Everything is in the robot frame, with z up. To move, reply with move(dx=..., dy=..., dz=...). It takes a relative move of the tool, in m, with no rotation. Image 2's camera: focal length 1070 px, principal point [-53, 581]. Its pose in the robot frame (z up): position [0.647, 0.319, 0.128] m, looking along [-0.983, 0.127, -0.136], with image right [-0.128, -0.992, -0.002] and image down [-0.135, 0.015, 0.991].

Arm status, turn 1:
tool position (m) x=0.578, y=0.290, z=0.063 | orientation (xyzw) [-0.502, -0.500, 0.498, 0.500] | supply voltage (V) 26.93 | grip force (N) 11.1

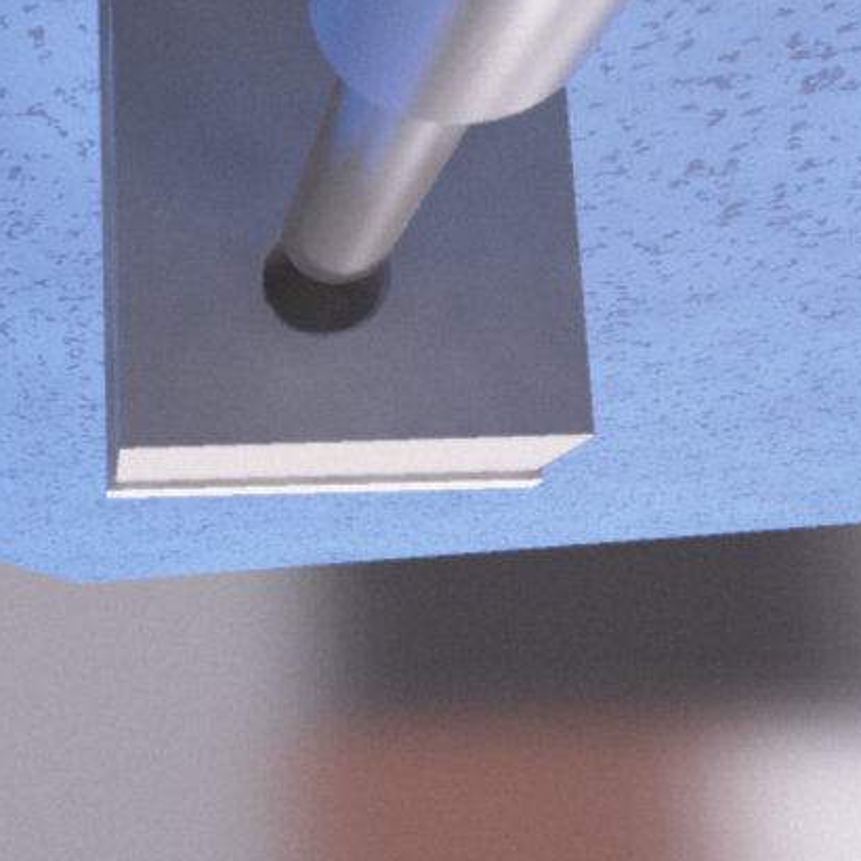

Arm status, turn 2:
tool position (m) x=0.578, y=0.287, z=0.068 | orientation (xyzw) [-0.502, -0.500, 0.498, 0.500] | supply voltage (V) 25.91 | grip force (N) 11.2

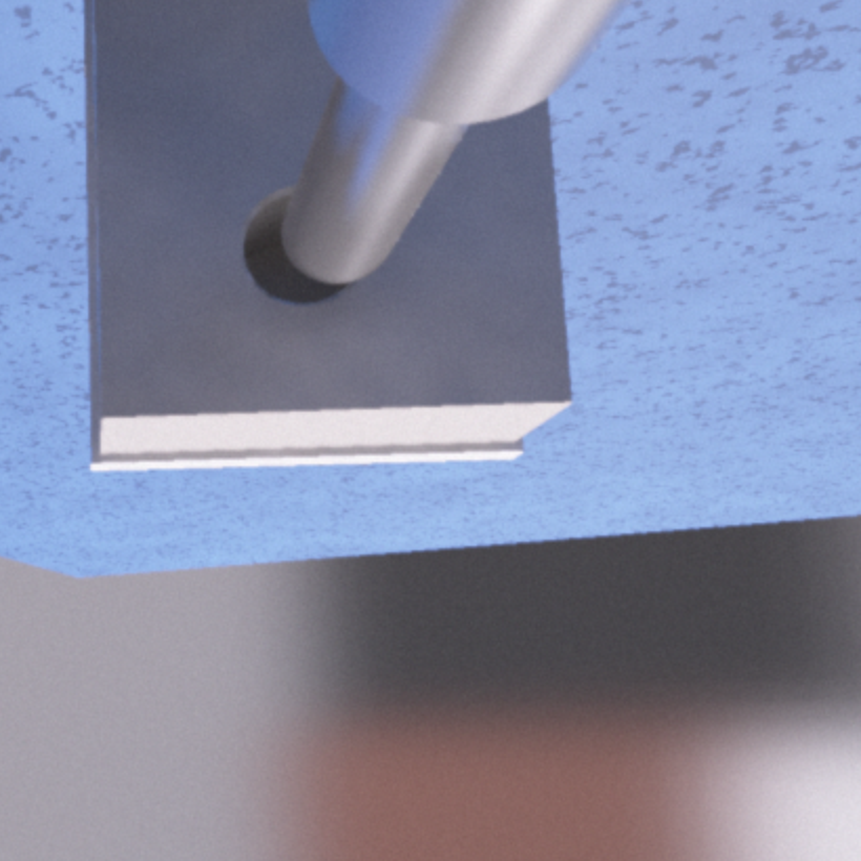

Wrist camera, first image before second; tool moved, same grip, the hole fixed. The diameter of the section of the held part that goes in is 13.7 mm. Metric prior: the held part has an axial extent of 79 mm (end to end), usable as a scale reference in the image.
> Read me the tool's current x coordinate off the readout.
0.578

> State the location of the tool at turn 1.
x=0.578, y=0.290, z=0.063
